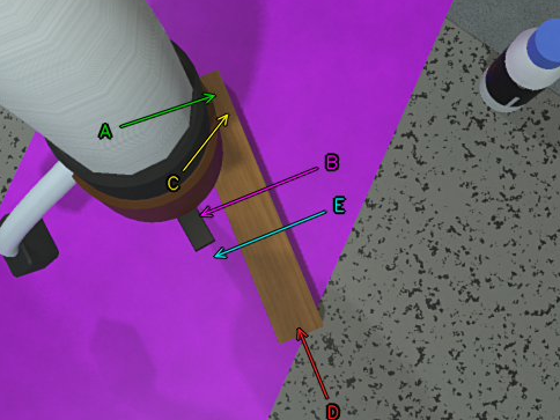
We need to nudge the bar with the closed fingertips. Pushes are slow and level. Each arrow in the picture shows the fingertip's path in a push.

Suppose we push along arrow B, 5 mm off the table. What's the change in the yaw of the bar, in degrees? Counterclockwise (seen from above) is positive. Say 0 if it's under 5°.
24
